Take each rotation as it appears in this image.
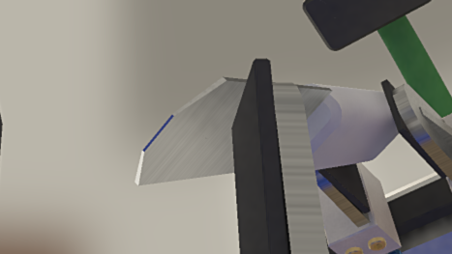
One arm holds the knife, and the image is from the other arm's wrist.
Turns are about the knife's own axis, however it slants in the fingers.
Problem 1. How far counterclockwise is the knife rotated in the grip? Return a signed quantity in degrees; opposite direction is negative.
20
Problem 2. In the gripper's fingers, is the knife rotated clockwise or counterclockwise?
Counterclockwise
